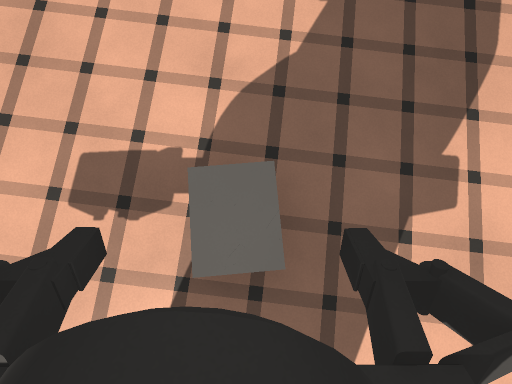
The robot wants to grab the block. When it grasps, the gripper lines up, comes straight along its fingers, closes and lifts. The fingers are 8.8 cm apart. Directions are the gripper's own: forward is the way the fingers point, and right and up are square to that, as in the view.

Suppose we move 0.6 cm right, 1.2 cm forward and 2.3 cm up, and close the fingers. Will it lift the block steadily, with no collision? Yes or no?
No

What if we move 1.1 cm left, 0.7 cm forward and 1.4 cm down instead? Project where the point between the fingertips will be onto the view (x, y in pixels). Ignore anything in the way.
[198, 257]

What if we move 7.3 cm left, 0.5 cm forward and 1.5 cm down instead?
[46, 260]

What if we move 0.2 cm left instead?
[219, 241]
